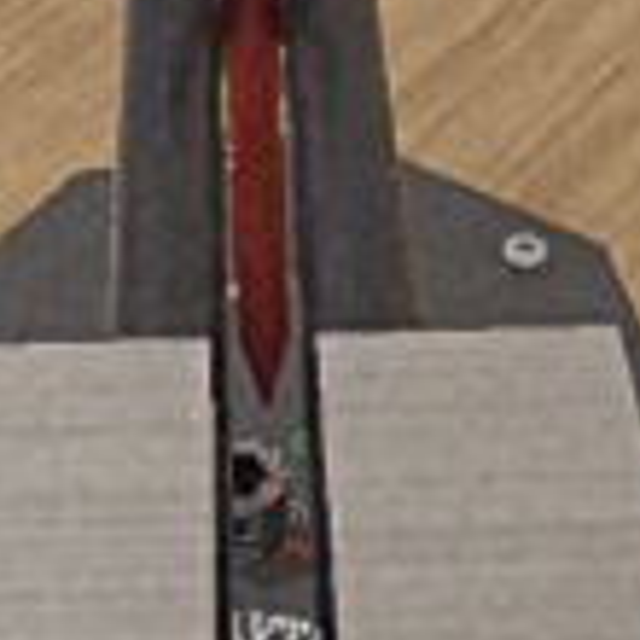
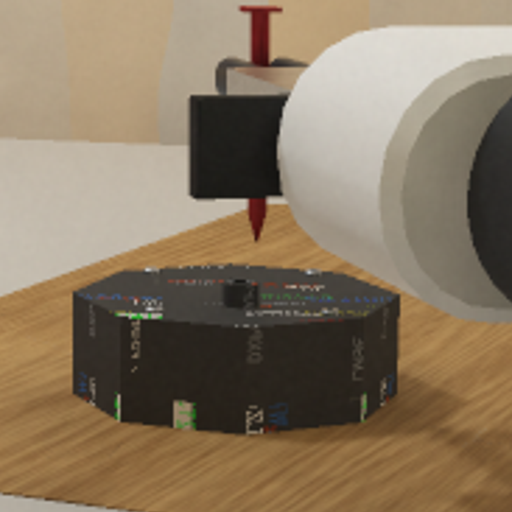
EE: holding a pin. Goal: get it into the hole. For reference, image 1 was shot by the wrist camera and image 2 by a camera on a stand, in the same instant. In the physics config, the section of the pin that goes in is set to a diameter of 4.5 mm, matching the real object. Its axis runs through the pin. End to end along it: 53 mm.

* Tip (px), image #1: [266, 404]
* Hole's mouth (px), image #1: [237, 474]
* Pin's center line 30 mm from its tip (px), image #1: [254, 92]
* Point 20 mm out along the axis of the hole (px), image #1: [228, 278]
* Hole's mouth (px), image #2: [240, 282]
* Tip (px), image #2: [256, 241]
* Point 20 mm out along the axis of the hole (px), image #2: [241, 196]
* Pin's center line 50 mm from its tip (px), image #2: [260, 22]
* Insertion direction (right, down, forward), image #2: [-0.03, 0.97, 0.24]
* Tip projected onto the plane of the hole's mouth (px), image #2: [255, 284]
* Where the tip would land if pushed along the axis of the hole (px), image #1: [270, 502]
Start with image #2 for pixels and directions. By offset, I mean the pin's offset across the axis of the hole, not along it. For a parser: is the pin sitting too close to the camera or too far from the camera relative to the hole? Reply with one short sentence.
It is too close to the camera.
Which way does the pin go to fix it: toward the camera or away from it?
Away from the camera, 2.1 mm.
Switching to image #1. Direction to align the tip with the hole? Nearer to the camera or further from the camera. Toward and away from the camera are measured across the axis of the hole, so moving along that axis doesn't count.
Further
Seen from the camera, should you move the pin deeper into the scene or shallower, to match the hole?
Deeper
